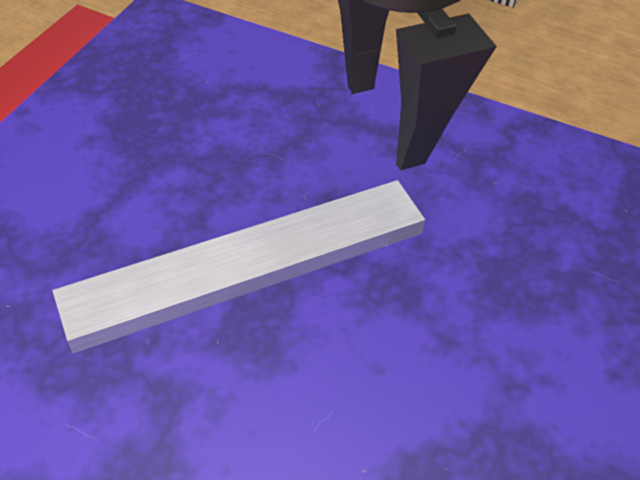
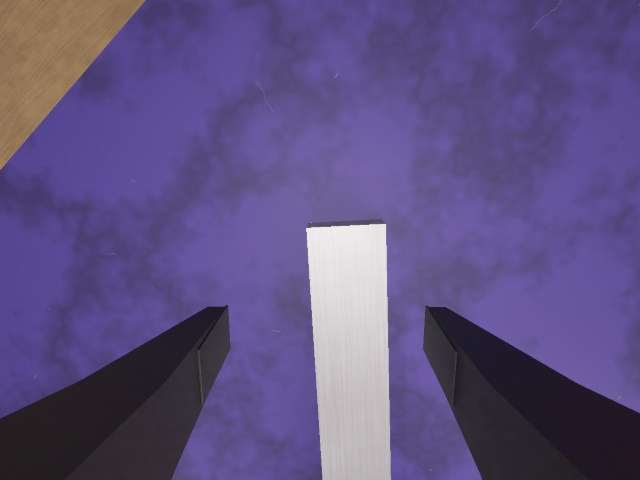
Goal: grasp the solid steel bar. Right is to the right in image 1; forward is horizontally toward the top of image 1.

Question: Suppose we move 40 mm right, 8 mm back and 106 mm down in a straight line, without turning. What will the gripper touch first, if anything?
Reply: The table
